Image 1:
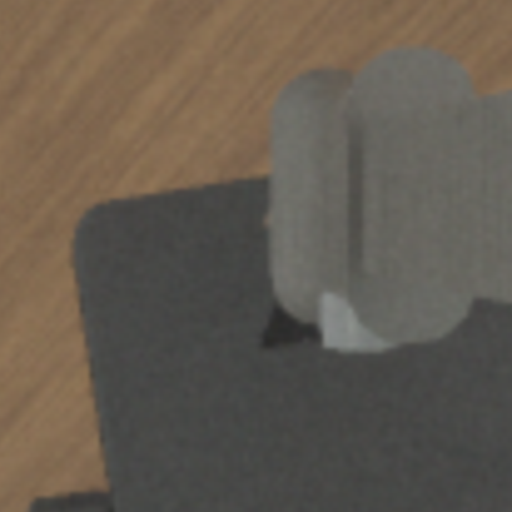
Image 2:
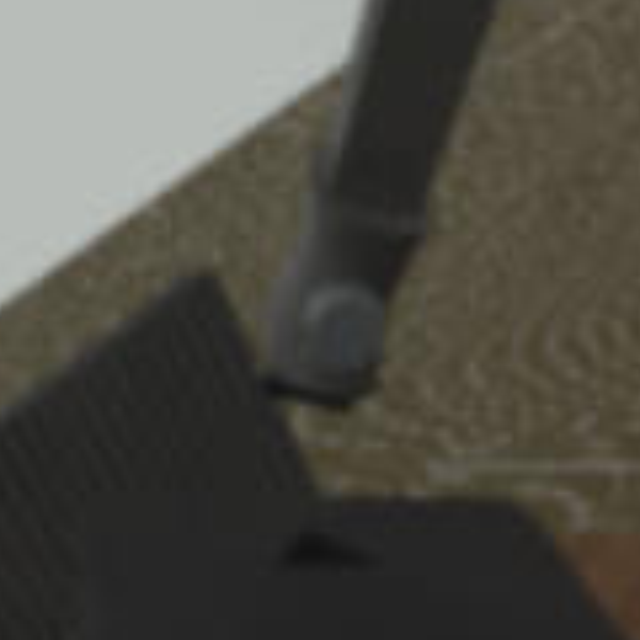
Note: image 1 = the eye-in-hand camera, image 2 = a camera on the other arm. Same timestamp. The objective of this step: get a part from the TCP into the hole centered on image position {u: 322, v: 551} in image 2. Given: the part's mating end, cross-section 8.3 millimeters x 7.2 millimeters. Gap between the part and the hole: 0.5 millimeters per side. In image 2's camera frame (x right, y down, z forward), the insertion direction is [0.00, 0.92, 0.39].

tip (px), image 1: (303, 198)
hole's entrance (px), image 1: (305, 312)
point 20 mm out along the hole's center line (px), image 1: (352, 304)
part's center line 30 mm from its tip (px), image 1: (482, 195)
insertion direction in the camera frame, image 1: [0.10, 0.03, 0.99]
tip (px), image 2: (304, 393)
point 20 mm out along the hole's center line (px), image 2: (339, 333)
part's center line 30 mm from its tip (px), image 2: (404, 76)
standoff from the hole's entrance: 11.3 mm
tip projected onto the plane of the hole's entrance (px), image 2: (295, 508)
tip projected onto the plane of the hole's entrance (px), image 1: (281, 212)
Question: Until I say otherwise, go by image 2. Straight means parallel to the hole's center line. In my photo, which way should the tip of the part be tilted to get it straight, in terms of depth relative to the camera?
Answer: Toward the camera
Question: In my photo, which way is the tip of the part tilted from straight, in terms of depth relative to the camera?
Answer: Away from the camera
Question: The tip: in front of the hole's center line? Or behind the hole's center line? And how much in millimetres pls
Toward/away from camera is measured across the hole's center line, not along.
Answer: behind, 10.0 mm
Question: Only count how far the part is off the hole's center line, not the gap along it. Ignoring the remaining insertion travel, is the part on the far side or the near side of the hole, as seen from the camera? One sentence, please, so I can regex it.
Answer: It is on the far side.
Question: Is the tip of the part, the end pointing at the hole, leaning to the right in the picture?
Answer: No
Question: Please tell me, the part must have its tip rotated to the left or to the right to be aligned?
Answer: To the right.
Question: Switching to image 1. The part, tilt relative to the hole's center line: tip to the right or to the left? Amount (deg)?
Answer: left, 12.0 degrees
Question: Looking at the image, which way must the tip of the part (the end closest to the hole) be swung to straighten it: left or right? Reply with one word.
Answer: right
